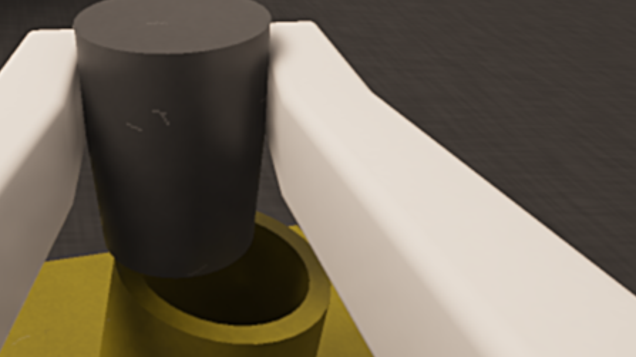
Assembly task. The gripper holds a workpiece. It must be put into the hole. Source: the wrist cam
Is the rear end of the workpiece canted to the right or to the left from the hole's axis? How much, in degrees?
Left, 10°
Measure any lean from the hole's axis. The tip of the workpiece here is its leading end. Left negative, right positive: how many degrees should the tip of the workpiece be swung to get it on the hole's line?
-10°
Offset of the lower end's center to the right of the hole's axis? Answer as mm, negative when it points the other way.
-5.9
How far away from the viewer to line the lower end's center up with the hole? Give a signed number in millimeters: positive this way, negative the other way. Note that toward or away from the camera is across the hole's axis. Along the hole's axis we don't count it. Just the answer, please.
-0.1
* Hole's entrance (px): [223, 263]
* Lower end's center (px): [178, 230]
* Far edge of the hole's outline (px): [229, 214]
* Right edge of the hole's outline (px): [309, 281]
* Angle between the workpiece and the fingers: 90°
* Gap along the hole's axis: 3.2 mm
